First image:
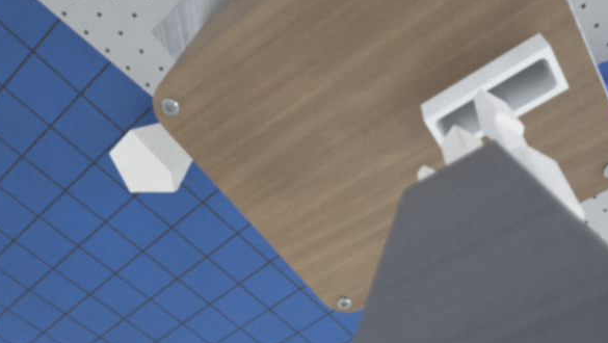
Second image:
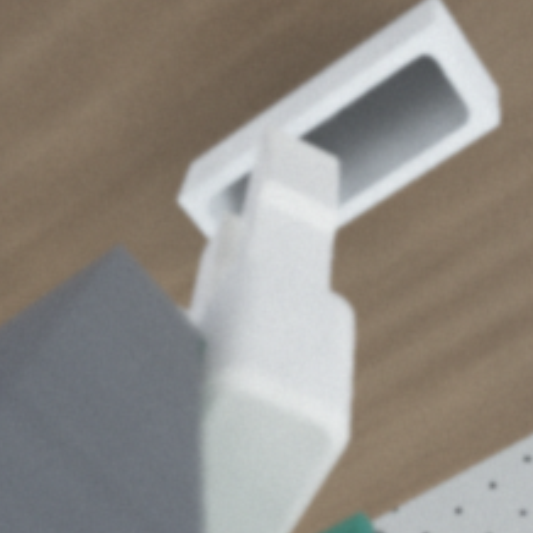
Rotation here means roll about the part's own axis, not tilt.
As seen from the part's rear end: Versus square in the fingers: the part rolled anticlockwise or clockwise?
Anticlockwise
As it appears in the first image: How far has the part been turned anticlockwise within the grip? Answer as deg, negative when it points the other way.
27
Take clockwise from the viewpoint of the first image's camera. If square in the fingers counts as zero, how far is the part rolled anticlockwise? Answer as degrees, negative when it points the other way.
27
